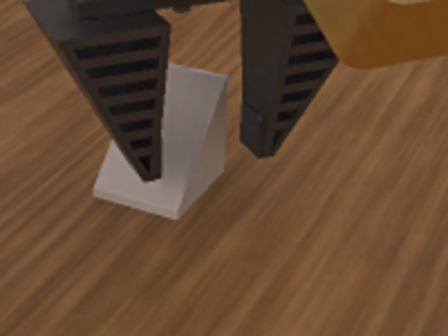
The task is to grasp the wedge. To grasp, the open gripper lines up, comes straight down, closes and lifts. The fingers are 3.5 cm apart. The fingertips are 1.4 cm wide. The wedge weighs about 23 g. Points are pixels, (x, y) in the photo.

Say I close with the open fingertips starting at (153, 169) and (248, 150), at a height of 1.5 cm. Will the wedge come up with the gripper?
No
